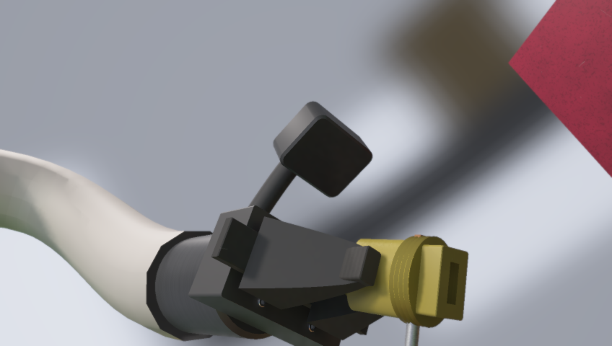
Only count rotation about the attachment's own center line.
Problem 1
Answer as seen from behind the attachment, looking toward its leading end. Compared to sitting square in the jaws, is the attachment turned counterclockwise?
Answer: no

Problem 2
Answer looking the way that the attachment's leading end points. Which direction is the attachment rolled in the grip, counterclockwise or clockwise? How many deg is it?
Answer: 15 degrees clockwise

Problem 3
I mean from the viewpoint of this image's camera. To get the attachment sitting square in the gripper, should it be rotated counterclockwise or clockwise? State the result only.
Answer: clockwise
